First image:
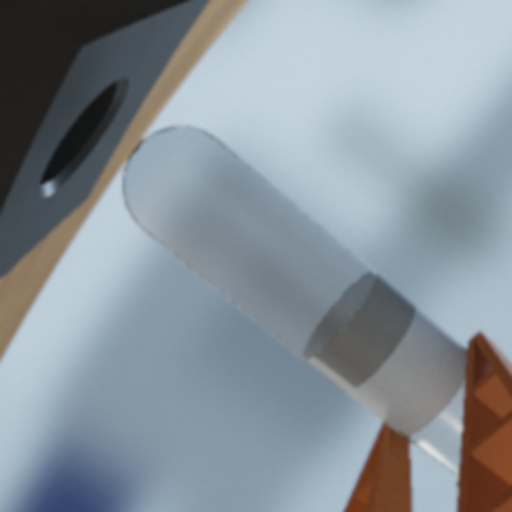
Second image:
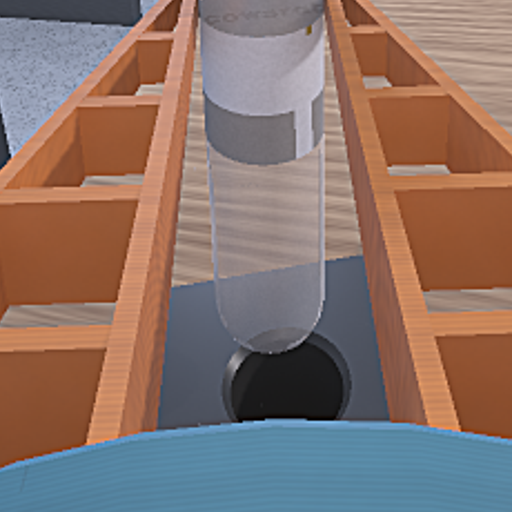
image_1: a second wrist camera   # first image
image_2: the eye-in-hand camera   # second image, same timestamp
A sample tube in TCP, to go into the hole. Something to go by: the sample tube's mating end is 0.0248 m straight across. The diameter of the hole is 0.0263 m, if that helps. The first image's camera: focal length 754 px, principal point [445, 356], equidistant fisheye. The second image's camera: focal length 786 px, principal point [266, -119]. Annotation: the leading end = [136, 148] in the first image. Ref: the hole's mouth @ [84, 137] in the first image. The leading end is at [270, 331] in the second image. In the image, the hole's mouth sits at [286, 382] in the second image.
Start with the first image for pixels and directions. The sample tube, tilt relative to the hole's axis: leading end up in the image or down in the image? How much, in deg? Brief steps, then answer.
Leading end at [136, 148]
50 mm back along its center line: [316, 296]
If it were straight, that would be at [324, 286]
The difference has a component of 12.1 px down in the image
At about 4.66 px/mm, that's 12.1 / 4.66 = 2.6 mm
Its tail end leans asin(2.6 / 50) = 3° that way, so its leading end points up in the image
=> Up, 3 deg
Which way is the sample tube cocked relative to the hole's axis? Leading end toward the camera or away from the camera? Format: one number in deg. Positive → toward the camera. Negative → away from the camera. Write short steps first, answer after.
If it were straight, the sample tube would be seen about 81° from end-on
It's seen about 82° from end-on
Its tail end leans 82 - 81 = 1° away from the camera, so its leading end points toward the camera
=> 1
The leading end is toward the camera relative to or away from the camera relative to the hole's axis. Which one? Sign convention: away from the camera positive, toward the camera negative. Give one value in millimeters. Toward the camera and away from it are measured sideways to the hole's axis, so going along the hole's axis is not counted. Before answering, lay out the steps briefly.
The first image: leading end at [136, 148], hole at [84, 137]
The second image: leading end at [270, 331], hole at [286, 382]
Let g be the gap along the axis, d the offset away from the first image's camera, and s the offset downward in the first image
s ≈ -4.7 mm
In the first image it looks 10.6 mm out along the axis: 0.97 g + 0.23 d = 10.6
In the second image it looks 10.5 mm out along the axis: 0.63 g + 0.69 d - 0.36 s = 10.5
Solving: g = 10.1 mm, d = 3.6 mm
=> 3.6
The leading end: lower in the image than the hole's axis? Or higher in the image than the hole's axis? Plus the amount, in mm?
Higher, 4.7 mm
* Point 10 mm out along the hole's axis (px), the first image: [121, 164]
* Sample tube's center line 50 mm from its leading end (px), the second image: [265, 151]
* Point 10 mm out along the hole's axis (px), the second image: [283, 350]
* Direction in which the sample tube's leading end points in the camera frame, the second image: [0.02, 0.95, 0.32]
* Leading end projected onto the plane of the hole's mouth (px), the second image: [274, 363]
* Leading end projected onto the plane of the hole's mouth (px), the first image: [100, 121]
